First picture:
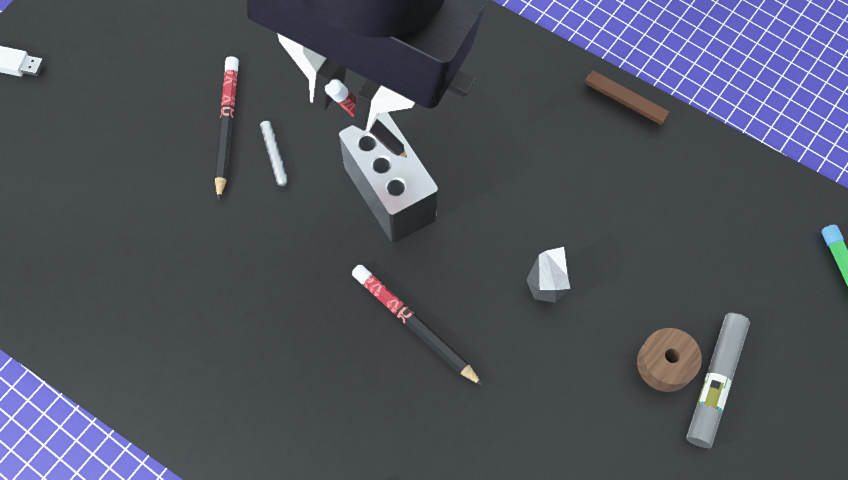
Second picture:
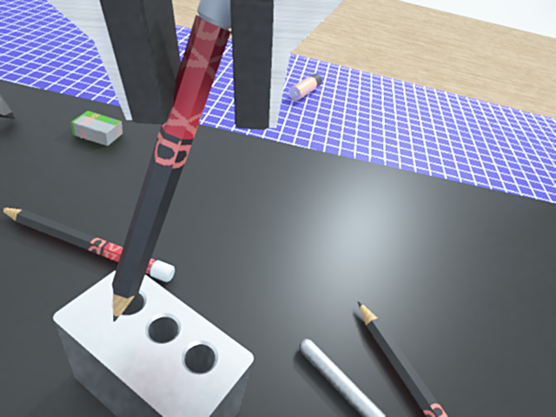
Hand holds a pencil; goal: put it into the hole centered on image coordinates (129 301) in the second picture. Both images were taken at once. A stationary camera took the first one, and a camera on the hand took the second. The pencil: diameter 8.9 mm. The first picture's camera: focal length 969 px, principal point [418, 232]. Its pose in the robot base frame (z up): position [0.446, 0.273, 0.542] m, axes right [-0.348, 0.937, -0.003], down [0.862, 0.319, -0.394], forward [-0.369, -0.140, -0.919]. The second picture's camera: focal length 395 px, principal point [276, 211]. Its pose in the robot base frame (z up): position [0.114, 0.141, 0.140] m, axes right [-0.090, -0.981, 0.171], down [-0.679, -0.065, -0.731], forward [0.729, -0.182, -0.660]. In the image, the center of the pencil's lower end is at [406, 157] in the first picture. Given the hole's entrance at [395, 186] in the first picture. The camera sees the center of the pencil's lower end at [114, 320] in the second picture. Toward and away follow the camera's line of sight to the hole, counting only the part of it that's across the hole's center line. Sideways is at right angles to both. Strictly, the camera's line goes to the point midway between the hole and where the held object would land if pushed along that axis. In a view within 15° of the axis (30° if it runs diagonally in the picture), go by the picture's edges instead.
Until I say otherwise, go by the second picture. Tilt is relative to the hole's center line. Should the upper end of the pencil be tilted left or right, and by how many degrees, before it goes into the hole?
Left, 19 degrees
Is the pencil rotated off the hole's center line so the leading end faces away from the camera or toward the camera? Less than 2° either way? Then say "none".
toward
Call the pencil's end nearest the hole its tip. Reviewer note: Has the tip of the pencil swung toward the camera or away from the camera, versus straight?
The tip has swung 8° toward the camera.
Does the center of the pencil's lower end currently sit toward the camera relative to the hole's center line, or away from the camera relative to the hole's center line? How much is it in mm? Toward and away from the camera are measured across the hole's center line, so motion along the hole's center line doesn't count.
15 mm toward
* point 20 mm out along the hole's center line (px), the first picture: [395, 172]
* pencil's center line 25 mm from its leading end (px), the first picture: [391, 143]
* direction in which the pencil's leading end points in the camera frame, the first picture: [0.33, 0.26, 0.91]
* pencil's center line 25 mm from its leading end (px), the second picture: [133, 263]
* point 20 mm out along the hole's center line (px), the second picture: [124, 268]
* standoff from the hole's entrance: 12 mm
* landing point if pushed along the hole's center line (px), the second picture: [117, 339]
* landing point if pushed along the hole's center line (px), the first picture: [406, 165]
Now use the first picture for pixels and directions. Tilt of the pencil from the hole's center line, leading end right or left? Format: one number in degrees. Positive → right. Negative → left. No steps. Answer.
20
